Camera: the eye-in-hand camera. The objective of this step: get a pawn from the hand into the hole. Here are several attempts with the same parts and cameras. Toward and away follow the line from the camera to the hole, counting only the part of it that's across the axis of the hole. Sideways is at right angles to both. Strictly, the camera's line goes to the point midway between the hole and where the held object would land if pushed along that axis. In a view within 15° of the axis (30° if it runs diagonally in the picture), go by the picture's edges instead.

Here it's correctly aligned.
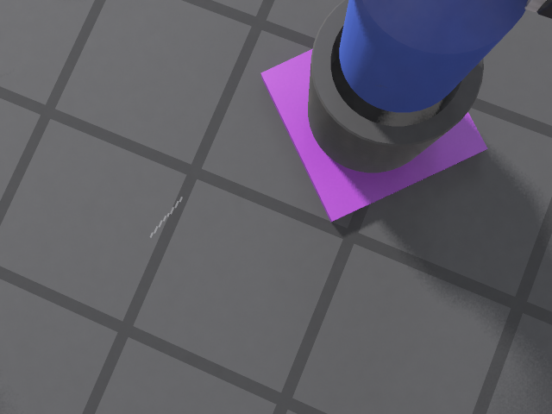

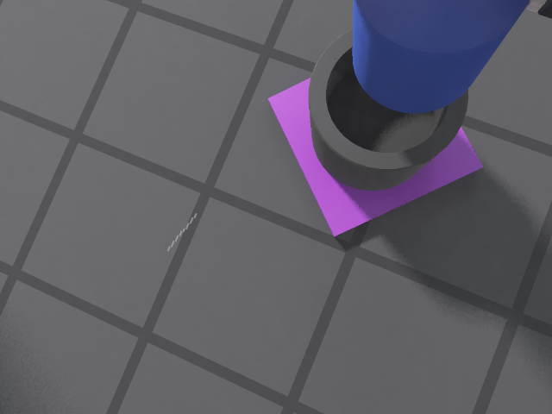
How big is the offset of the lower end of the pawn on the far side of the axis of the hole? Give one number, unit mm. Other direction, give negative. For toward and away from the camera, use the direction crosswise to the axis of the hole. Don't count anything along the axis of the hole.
4.8

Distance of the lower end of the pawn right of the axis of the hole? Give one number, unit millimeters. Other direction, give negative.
2.3

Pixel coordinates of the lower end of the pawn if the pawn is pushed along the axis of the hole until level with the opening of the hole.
[404, 78]

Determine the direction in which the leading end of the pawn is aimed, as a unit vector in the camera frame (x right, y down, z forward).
[0.17, 0.12, 0.98]

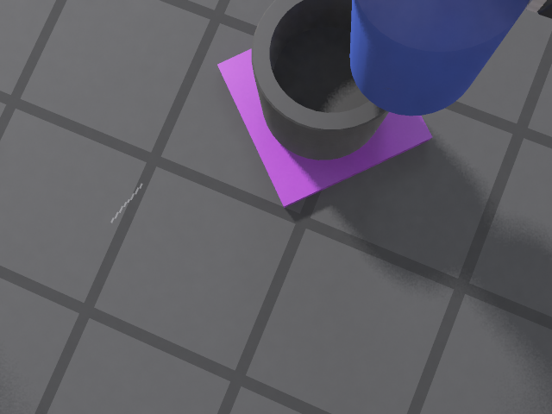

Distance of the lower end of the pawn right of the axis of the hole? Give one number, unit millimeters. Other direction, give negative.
17.1

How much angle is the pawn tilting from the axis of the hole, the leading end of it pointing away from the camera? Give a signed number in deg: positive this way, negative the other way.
-0.1

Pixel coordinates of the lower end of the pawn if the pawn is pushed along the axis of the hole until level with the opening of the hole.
[402, 73]

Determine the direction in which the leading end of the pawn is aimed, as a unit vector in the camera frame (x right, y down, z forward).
[0.15, 0.14, 0.98]

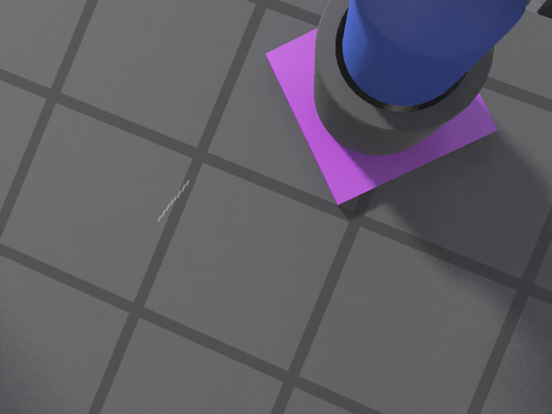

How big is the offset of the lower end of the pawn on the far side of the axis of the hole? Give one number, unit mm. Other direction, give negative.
-0.6

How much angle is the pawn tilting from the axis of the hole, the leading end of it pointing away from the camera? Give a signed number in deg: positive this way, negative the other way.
-0.1

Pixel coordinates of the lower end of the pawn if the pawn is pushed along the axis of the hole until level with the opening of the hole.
[403, 47]

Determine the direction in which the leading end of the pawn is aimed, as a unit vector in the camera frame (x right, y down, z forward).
[0.08, 0.04, 1.00]

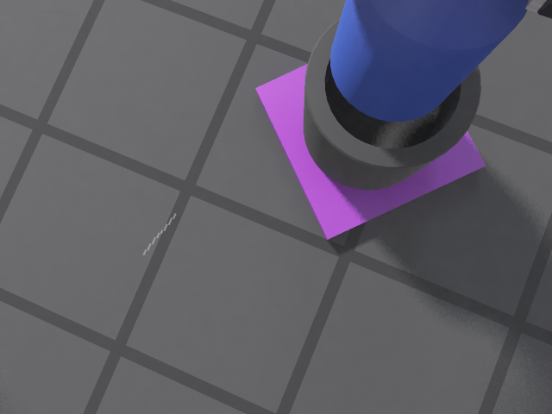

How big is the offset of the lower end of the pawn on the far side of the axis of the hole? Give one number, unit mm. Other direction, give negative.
2.1

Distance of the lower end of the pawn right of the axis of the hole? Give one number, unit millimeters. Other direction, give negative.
-2.0

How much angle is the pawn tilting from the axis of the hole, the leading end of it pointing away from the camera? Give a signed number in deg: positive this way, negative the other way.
-7.0

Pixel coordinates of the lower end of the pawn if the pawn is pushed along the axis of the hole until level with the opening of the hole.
[388, 70]

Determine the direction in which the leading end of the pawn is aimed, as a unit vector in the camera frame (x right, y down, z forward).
[-0.04, 0.19, 0.98]

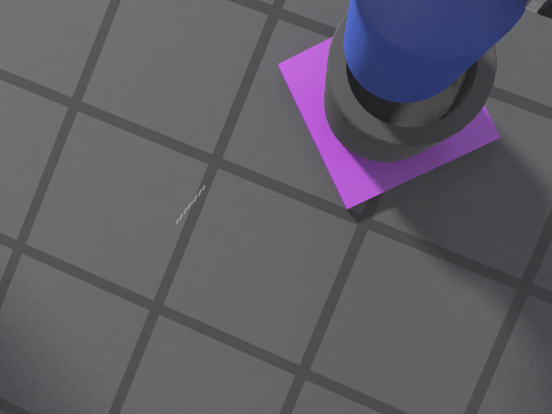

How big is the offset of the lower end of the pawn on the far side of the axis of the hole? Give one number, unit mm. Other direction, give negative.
0.6

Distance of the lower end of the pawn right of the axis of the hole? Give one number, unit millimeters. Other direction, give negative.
-3.4

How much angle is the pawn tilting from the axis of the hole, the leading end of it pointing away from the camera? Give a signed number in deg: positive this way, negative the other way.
0.0

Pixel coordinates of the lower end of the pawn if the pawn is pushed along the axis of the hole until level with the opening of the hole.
[399, 54]

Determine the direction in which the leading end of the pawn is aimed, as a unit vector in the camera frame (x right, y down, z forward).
[0.09, 0.01, 1.00]

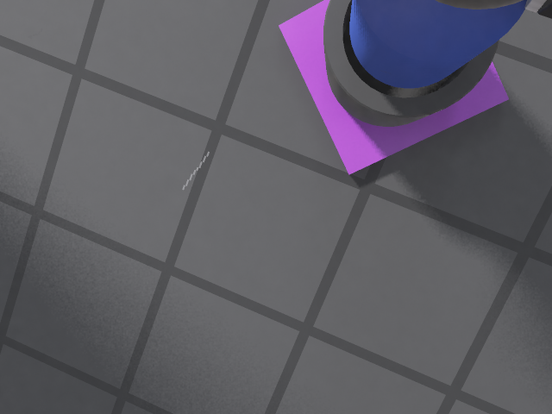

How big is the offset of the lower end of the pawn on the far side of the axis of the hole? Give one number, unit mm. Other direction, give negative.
-0.1

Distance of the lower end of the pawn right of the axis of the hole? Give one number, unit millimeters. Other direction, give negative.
0.0

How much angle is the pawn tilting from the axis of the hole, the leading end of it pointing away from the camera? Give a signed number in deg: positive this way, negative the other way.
0.0

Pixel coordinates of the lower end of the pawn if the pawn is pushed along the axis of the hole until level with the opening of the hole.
[409, 29]

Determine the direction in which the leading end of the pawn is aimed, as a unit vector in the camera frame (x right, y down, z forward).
[0.14, -0.12, 0.98]

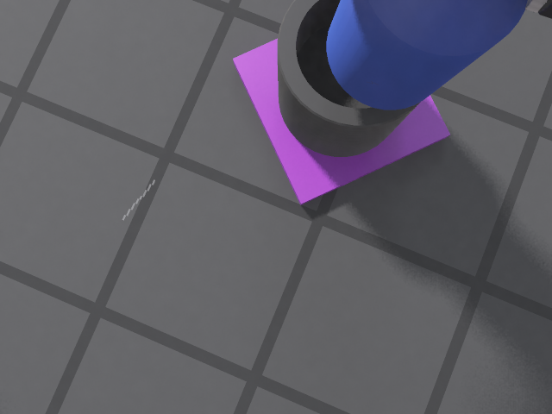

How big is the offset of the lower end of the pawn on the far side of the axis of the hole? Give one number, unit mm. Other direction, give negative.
-2.1

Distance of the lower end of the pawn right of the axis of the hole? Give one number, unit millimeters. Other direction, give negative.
5.9

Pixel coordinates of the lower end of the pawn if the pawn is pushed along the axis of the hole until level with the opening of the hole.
[379, 64]

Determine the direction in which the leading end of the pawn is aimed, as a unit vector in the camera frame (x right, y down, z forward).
[-0.07, 0.07, 0.99]
